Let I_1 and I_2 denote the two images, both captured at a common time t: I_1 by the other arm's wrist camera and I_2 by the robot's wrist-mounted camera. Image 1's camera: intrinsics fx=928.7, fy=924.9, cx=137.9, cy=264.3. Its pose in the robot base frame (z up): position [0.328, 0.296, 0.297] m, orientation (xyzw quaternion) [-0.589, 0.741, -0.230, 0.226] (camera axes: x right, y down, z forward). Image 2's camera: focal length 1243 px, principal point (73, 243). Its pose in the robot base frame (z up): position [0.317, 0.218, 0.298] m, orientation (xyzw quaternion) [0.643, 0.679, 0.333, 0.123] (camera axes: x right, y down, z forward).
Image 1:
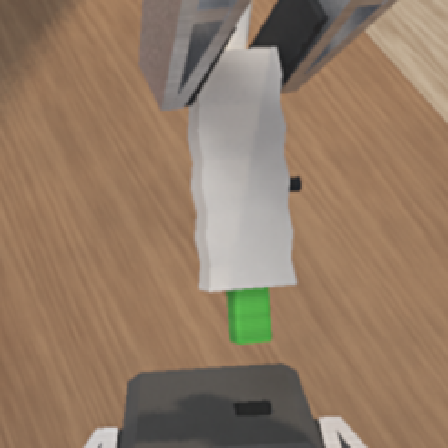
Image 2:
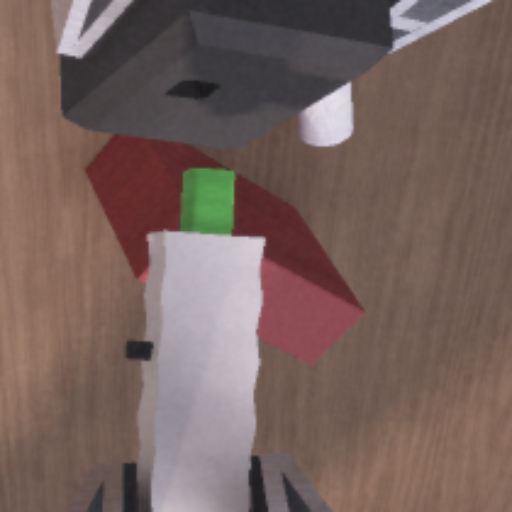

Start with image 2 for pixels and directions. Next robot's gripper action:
Tilt the held piece's rear end 7° right and 11° to the near side, pivoting on its tip. Turn it 12° clockwise, as seen from its rear end. Shift the held piece 0.0012 m left and 0.0020 m to the far side. Then guide it straight in.
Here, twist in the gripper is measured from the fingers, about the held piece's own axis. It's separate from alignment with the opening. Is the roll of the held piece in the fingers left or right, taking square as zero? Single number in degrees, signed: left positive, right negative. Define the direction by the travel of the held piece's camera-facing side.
-18
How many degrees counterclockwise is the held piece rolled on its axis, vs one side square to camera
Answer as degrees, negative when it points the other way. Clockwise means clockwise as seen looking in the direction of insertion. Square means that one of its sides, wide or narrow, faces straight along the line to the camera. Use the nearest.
-19
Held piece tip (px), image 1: (250, 341)
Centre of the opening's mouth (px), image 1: (253, 407)
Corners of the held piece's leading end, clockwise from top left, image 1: (228, 341), (263, 337), (274, 341), (237, 344)
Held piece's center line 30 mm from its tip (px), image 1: (234, 113)
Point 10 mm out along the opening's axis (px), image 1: (249, 339)
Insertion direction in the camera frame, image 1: [0.08, 0.96, 0.26]
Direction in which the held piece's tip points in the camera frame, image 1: [0.08, 1.00, 0.04]
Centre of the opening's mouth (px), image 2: (193, 90)
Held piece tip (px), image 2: (209, 171)
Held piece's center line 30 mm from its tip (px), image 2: (194, 442)
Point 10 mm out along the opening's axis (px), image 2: (198, 172)
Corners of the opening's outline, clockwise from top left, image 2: (162, 95), (184, 79), (223, 85), (200, 101)
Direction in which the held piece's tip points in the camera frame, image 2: [0.06, -1.00, 0.06]
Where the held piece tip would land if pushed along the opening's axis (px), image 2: (203, 83)
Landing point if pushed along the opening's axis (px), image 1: (254, 414)
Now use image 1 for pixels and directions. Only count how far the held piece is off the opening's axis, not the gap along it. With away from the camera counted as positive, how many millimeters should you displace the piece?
2.3 mm
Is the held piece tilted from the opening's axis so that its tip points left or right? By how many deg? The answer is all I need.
Right, 1°
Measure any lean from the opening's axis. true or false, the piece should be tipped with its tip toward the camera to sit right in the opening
false
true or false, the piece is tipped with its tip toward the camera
true
